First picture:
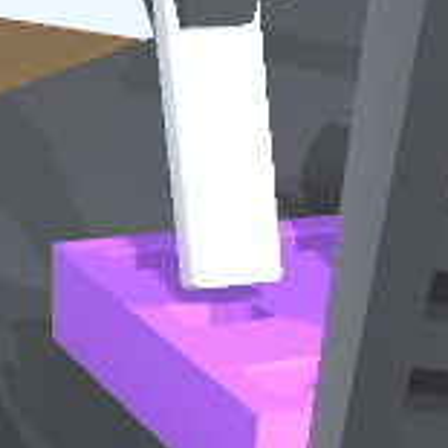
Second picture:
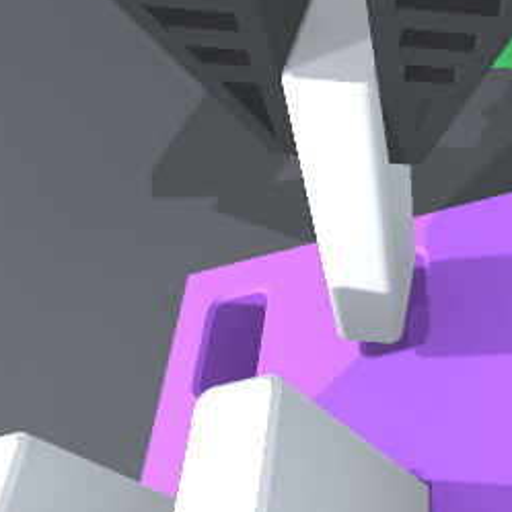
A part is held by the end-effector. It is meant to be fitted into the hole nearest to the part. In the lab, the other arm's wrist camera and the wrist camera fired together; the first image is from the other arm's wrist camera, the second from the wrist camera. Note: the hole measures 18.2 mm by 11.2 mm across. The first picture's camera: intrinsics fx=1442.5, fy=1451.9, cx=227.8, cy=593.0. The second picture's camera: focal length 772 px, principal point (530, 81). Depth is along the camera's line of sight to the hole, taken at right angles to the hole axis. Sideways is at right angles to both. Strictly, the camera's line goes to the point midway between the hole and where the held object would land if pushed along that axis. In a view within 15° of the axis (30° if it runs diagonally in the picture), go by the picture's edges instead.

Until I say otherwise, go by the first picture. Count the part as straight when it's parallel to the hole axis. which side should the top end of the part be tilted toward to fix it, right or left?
right

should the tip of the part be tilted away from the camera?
yes

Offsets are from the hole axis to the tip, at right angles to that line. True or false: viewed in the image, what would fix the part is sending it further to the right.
False
